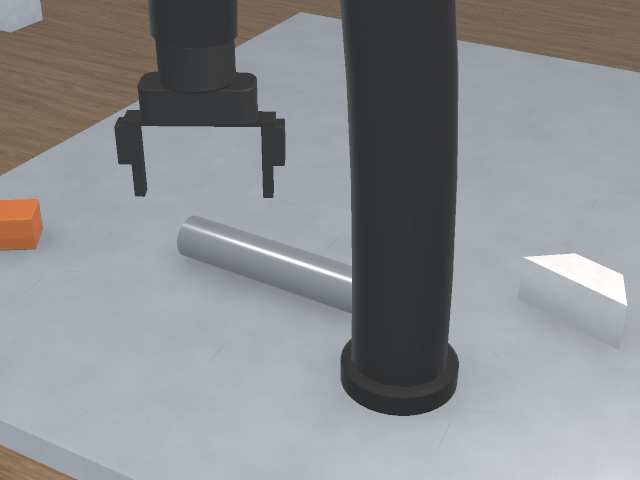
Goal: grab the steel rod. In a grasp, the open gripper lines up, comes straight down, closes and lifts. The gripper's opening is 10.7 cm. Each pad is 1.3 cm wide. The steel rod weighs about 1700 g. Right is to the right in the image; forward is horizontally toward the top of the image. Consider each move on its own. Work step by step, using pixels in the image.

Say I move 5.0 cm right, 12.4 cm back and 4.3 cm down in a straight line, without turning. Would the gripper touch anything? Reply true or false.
Path of the gripper's tip: (204, 194) to (252, 311)
Height above the table: 5.5 cm to 1.2 cm
After 6.0 cm, a finger hits the steel rod at (285, 245).
Answer: true

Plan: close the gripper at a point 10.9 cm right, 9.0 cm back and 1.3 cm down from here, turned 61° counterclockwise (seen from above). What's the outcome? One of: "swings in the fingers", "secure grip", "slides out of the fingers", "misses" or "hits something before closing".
Open fingertips: (291, 289) and (354, 230)
Their height above the table: 4.2 cm
Way in: clear.
Between the pads: nothing. They close 0.4 cm short of it.
Answer: misses

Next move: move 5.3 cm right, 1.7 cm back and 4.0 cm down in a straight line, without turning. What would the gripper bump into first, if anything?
Path of the gripper's tip: (204, 194) to (263, 241)
Height above the table: 5.5 cm to 1.5 cm
After 4.9 cm, a finger hits the steel rod at (187, 230).
Answer: The steel rod
